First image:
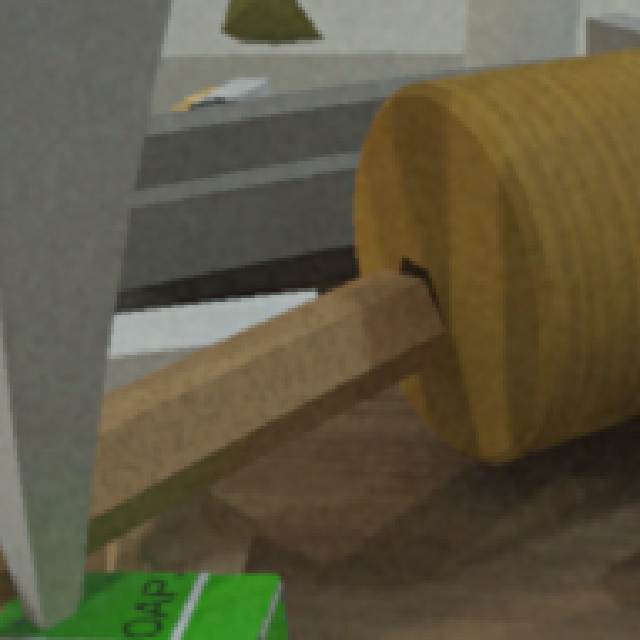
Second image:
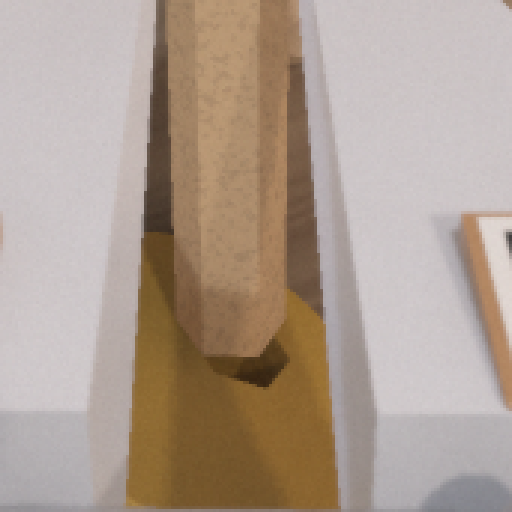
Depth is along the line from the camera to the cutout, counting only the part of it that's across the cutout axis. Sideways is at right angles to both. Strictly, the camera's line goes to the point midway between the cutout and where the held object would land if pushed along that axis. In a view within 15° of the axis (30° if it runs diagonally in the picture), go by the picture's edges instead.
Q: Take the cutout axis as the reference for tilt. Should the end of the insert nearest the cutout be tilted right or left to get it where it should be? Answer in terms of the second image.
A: left

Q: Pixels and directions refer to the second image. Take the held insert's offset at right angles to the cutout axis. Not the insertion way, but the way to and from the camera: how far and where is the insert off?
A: 1.4 mm too close to the camera

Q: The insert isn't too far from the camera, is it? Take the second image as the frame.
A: No, it isn't.

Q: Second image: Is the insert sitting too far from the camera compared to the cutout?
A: No

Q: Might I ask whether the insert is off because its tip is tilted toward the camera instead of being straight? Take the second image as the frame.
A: No

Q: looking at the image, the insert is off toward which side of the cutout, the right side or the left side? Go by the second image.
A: the left side

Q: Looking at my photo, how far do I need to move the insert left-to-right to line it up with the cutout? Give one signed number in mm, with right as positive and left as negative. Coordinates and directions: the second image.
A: +2.9 mm

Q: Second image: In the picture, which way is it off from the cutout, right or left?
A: left
